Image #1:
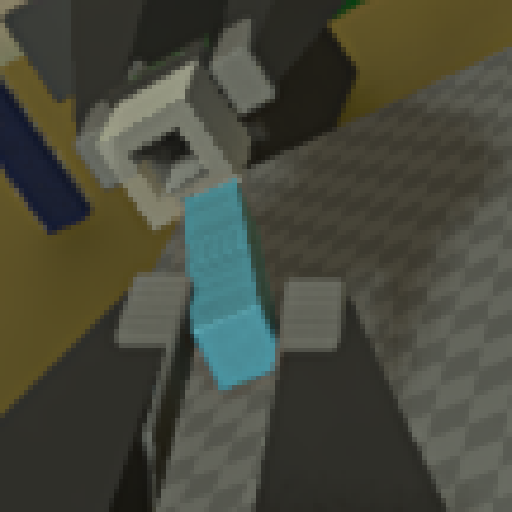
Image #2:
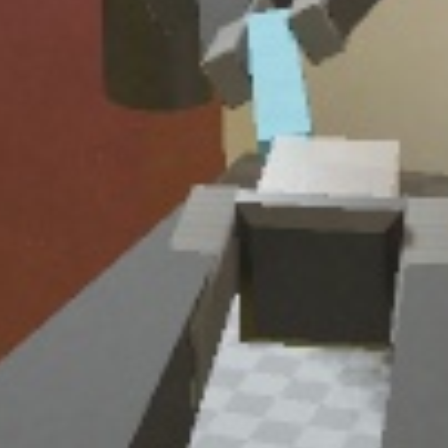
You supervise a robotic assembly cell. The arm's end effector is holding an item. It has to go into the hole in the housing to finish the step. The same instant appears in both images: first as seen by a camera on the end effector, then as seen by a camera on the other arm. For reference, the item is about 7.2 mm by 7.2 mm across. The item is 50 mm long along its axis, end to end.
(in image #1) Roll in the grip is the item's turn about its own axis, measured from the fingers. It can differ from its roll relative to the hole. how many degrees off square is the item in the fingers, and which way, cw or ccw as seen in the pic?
22° ccw
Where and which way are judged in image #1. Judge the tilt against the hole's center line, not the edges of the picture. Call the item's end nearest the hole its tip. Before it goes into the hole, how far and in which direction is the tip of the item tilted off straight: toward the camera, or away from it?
9° away from the camera
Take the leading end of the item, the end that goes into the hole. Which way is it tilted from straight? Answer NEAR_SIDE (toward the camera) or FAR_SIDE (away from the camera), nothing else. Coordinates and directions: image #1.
FAR_SIDE
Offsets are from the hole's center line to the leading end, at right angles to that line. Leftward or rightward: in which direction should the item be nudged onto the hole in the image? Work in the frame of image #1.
Leftward
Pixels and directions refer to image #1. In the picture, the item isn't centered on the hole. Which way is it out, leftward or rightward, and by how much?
Rightward, 8.5 mm
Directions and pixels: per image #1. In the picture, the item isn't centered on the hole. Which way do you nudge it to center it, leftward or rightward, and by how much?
Leftward, 8.5 mm
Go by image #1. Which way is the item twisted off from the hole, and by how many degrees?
Clockwise, 10°
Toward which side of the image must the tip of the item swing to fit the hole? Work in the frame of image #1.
Right
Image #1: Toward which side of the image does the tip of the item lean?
Left
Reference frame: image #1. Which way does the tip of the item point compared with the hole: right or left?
Left
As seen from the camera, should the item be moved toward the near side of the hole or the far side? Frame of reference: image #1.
far
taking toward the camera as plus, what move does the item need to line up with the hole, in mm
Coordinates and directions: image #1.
-3.4 mm
